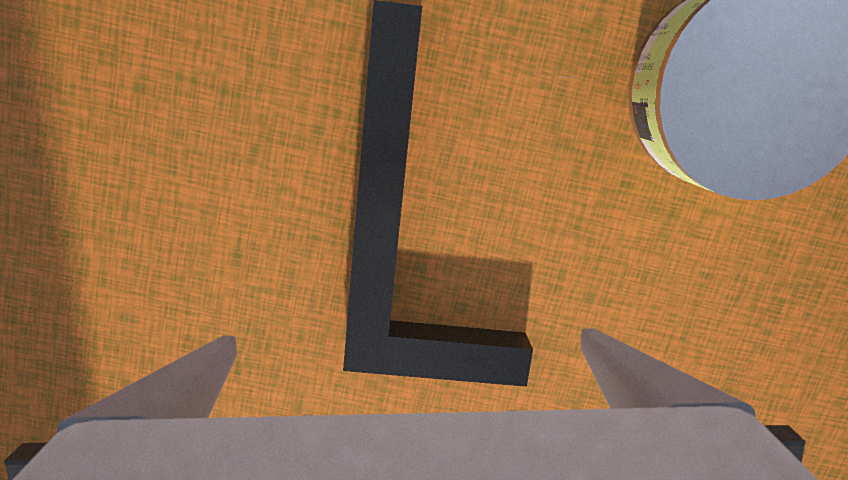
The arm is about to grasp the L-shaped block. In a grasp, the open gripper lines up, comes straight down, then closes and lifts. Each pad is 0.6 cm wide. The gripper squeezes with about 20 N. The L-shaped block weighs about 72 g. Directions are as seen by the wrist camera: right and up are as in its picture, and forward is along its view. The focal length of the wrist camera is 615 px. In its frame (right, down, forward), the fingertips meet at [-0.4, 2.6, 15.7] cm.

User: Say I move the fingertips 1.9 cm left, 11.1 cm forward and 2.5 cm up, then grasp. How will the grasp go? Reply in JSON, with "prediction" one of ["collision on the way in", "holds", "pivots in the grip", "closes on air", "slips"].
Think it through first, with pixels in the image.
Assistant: Open fingertips: [271, 243] and [473, 240]
Their height above the table: 1.4 cm
Way in: clear.
The fingers overlap it by 0.5 cm from their tips.
Width at the pads: 1.9 cm
Once gripped, the pads press on it about 5° from head-on.
Weight: about 72 g
Center of mass: [404, 246], 1.3 cm horizontally from the middle of where it's gripped
The pads can hold that.
Answer: {"prediction": "holds"}

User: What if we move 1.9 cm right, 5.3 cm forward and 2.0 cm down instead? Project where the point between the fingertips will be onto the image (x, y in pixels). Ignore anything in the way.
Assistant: [468, 375]

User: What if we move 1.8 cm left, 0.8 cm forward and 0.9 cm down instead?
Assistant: [345, 372]

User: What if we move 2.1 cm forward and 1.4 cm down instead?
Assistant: [411, 378]

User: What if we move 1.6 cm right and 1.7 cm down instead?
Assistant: [471, 406]
